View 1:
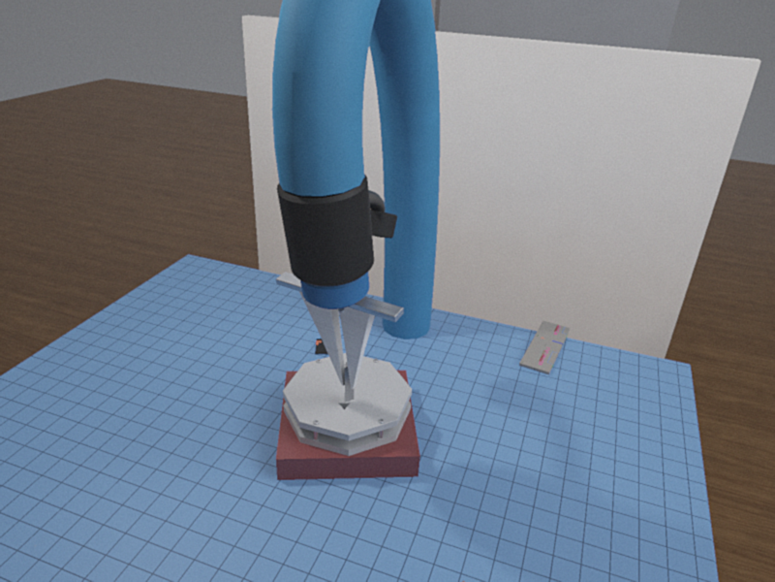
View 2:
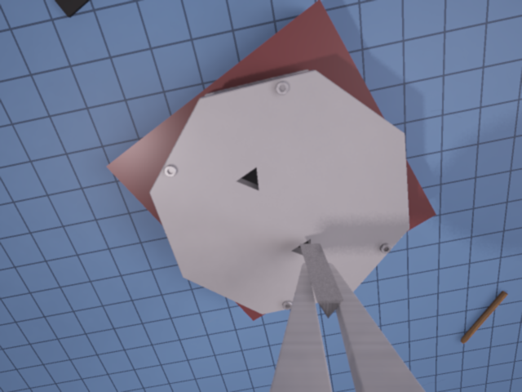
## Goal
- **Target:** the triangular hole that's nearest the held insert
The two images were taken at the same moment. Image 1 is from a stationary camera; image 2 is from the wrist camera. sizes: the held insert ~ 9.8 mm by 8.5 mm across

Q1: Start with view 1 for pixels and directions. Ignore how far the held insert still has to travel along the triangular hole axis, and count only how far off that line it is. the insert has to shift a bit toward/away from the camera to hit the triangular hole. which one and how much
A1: toward, 2 mm

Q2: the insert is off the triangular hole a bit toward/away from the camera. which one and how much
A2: away, 2 mm

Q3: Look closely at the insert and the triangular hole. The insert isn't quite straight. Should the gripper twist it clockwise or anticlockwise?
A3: anticlockwise

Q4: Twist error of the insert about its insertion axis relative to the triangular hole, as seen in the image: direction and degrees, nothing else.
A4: clockwise 35.4°

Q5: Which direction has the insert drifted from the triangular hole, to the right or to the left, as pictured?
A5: It has drifted to the right.

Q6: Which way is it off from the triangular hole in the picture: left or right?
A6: Right

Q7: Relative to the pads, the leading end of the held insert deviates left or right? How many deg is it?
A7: 2.3 deg left
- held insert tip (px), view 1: x=347, y=399
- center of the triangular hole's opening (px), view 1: x=344, y=405
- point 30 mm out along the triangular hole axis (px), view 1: x=344, y=379
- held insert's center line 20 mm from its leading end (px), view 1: x=348, y=382
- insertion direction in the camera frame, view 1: [-0.04, 0.87, 0.49]
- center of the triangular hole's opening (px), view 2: x=304, y=249
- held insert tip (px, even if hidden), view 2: x=309, y=248
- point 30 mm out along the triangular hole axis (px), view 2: x=316, y=288
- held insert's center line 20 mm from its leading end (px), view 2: x=317, y=273
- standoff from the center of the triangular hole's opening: 5 mm
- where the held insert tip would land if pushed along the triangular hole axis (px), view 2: x=307, y=242
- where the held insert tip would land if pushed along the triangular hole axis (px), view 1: x=347, y=403
